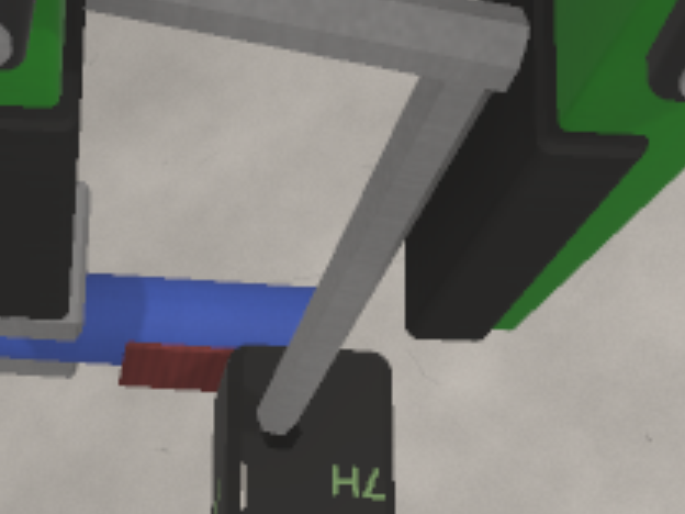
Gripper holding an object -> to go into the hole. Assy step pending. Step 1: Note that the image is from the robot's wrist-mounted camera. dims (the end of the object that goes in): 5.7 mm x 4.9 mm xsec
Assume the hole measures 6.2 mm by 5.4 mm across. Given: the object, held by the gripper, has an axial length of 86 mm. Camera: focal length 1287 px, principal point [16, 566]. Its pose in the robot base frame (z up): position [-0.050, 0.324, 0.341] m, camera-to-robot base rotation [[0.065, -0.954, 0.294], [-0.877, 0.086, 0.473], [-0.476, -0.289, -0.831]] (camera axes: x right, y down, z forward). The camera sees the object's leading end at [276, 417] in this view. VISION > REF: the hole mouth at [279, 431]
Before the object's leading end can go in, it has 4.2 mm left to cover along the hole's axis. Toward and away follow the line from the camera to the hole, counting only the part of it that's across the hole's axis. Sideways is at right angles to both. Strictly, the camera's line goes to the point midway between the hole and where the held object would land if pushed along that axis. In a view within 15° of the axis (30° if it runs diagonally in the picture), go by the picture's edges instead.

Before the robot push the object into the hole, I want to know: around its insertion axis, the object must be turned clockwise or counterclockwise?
Counterclockwise
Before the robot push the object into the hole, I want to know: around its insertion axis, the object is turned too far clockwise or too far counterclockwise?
Too far clockwise
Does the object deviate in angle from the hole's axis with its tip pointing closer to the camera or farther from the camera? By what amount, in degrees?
farther, 5°
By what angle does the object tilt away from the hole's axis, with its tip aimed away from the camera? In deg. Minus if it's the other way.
5
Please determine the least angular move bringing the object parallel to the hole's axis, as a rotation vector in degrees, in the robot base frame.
[1, 4, 2]
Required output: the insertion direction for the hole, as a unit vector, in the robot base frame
[0.00, 0.47, -0.88]
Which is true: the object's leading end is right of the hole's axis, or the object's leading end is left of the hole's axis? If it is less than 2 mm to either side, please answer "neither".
neither
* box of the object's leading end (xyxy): [256, 398, 296, 435]
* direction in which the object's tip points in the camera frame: [0.02, 0.21, 0.98]
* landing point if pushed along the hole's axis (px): [270, 429]
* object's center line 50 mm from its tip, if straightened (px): [372, 210]
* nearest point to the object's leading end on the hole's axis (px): [285, 418]
